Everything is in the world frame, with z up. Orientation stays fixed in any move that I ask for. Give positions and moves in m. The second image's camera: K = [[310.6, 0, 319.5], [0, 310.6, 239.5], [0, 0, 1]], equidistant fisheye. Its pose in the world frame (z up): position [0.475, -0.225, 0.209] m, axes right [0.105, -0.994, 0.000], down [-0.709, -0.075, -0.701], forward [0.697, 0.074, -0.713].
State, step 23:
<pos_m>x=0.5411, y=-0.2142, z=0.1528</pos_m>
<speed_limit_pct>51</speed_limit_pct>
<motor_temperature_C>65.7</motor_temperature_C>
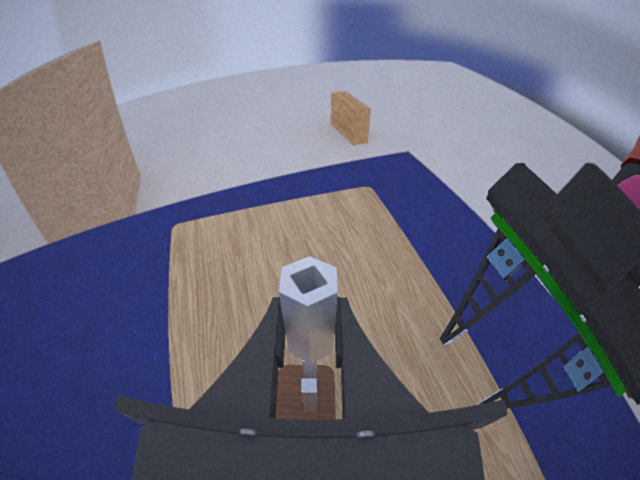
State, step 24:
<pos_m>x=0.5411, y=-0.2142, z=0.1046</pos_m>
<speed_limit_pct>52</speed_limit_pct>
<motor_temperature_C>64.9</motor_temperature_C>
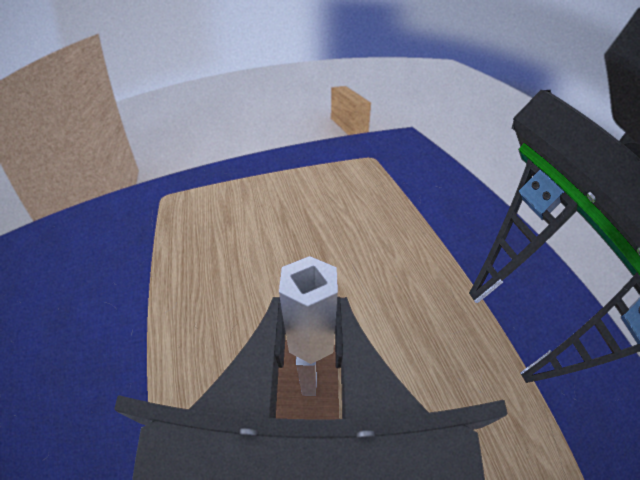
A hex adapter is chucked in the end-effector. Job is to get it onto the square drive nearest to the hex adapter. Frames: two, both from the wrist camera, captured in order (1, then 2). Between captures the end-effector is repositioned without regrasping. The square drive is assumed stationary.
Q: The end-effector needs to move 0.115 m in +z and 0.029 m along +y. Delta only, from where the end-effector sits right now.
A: x=0.0000, y=0.0290, z=0.1150
